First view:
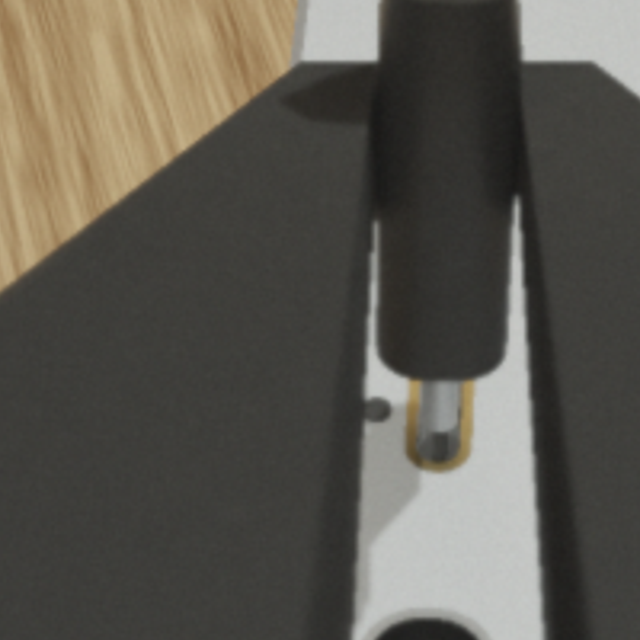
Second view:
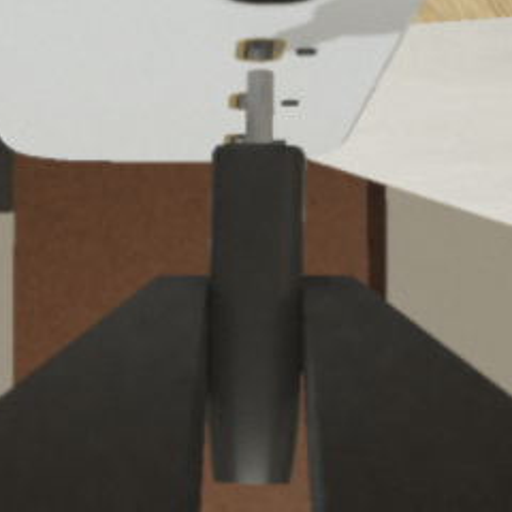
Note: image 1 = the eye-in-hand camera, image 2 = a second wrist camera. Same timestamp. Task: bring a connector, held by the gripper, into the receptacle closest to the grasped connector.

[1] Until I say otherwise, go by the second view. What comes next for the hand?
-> Turn the connector 2° clockwise, as seen from its tail end. Then guide it straight in.
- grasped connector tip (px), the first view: (438, 388)
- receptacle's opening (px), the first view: (440, 413)
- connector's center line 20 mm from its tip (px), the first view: (445, 165)
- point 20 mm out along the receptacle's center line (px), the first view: (438, 201)
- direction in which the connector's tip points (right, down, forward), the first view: [-0.02, 0.76, 0.65]
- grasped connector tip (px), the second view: (260, 76)
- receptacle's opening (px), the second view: (259, 50)
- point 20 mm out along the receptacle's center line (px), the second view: (260, 266)
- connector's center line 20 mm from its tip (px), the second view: (255, 293)
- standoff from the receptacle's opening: 2 mm
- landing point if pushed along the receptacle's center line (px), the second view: (260, 50)
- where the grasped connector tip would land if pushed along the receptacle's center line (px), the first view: (439, 413)
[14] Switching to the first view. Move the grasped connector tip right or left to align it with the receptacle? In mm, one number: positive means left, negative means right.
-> 0
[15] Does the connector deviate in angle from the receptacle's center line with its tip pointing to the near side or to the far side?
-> near side
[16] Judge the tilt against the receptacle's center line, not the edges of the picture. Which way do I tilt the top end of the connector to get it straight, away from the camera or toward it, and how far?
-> Toward the camera, 2 degrees
